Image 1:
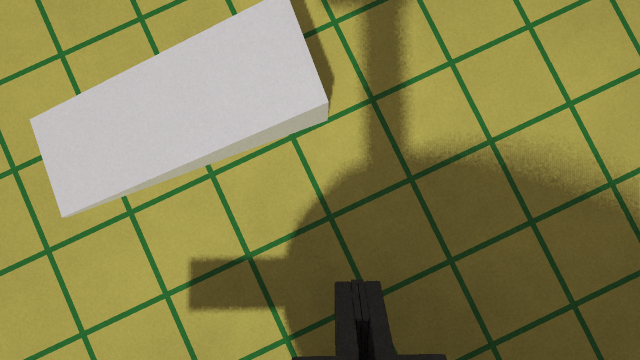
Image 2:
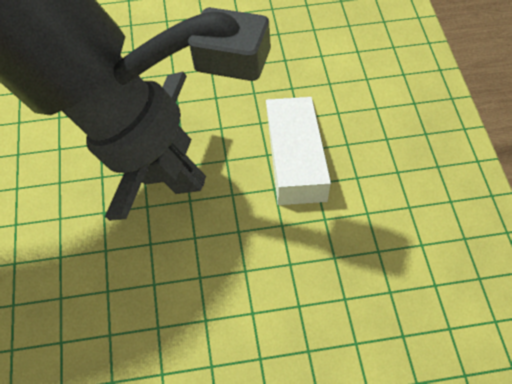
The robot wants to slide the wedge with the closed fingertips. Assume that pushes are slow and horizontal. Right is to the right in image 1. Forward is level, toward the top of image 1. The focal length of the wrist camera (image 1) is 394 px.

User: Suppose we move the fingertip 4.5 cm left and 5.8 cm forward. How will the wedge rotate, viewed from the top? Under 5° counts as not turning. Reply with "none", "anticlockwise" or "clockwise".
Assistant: none

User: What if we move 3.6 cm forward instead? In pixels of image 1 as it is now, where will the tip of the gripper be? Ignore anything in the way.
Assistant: (355, 191)

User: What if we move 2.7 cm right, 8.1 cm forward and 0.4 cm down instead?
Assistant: (434, 58)

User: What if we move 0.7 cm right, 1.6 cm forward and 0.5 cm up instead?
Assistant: (381, 258)
